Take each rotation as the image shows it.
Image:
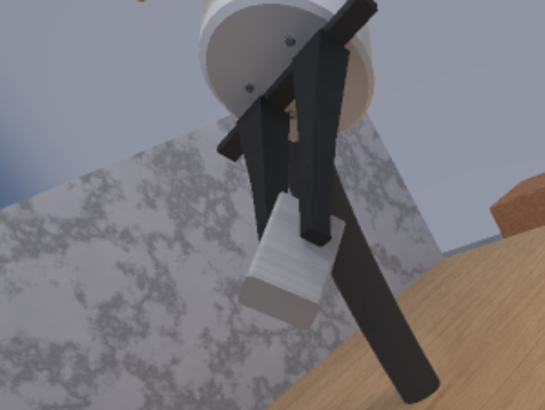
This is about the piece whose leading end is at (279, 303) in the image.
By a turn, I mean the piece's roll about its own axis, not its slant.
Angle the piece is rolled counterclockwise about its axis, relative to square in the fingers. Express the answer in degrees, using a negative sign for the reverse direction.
18.0
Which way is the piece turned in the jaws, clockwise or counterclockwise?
counterclockwise
